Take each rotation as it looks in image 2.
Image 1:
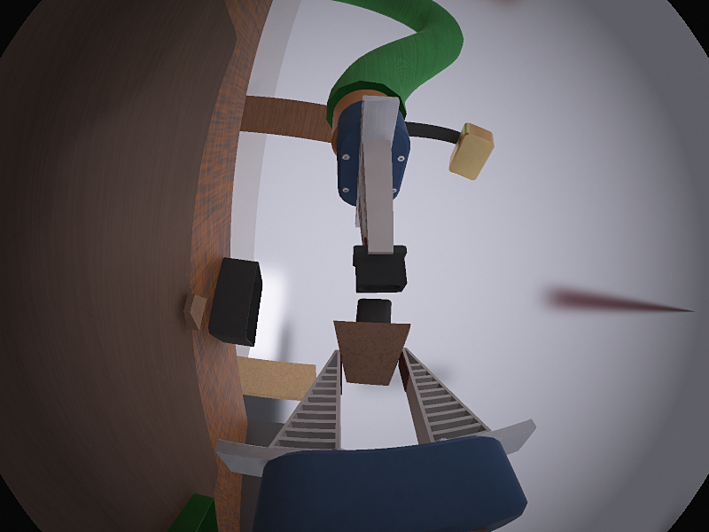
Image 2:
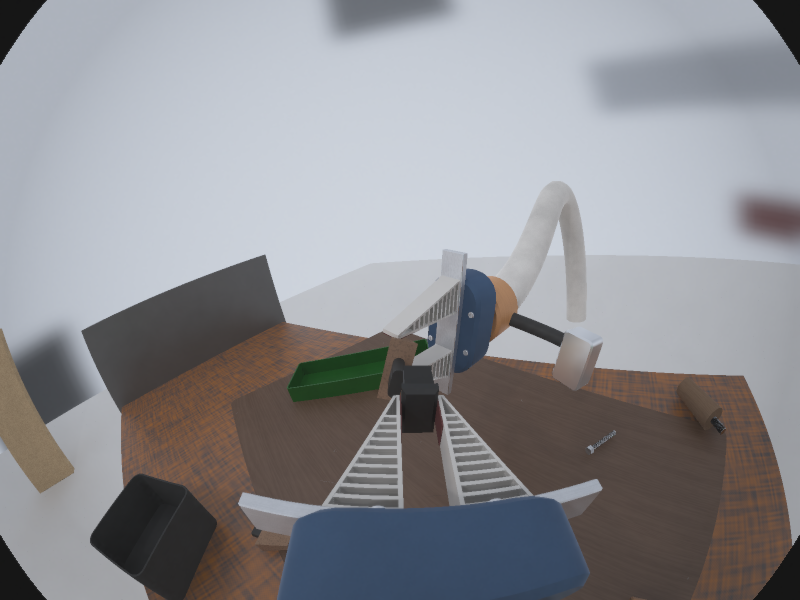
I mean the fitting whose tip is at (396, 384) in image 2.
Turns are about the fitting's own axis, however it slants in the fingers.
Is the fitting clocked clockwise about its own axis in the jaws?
Yes
